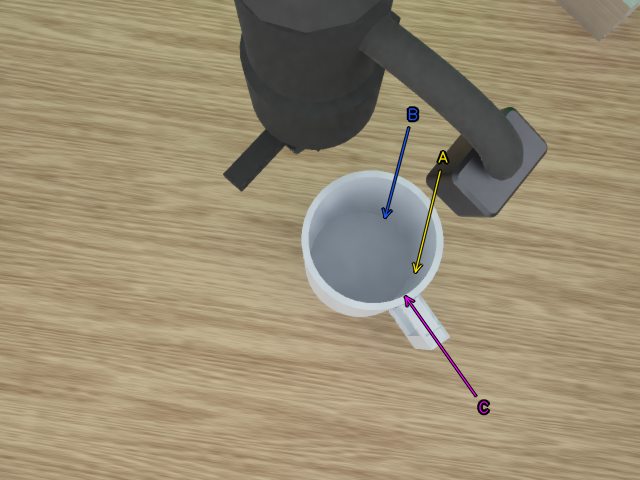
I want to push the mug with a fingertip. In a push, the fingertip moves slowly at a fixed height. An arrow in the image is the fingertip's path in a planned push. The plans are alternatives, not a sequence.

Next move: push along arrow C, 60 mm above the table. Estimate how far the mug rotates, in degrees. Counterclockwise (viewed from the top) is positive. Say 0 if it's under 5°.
0

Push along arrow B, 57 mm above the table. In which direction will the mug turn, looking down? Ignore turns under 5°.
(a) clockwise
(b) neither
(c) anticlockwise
b

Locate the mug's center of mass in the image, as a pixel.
[370, 261]
